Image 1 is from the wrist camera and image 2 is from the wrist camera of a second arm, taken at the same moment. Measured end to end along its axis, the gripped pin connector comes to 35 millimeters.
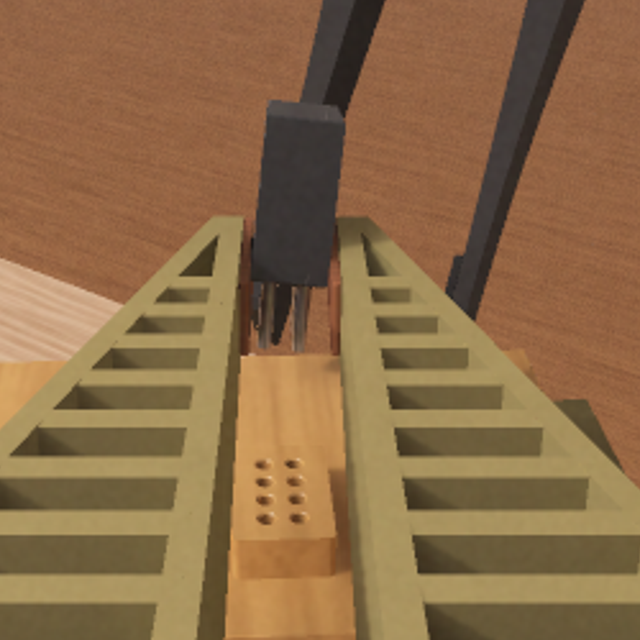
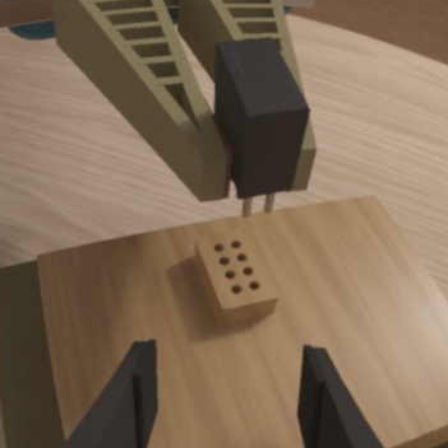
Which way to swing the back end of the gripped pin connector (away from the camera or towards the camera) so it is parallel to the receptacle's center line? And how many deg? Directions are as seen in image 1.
towards, 11°
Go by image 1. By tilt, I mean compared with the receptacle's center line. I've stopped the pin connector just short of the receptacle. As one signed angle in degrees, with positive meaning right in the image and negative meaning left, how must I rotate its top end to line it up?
-6°
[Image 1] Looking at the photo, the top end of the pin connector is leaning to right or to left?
right
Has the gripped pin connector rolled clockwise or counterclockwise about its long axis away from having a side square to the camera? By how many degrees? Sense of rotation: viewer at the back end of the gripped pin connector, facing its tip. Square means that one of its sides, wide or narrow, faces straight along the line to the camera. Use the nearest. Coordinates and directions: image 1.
counterclockwise, 2°
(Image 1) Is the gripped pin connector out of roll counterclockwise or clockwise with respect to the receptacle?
clockwise
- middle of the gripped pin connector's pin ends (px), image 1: (280,333)
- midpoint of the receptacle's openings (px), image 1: (281,489)
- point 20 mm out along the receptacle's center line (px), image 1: (280,383)
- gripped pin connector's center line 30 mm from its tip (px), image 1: (301,140)
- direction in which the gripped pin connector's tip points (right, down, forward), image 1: [-0.11, 0.97, 0.22]
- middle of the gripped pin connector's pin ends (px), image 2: (247,185)
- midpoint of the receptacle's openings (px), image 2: (235,265)
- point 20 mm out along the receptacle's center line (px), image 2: (243,213)
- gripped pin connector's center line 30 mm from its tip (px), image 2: (258,90)
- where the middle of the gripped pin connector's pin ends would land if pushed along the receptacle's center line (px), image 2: (235,265)
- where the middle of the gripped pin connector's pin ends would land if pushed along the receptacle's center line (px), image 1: (281,490)
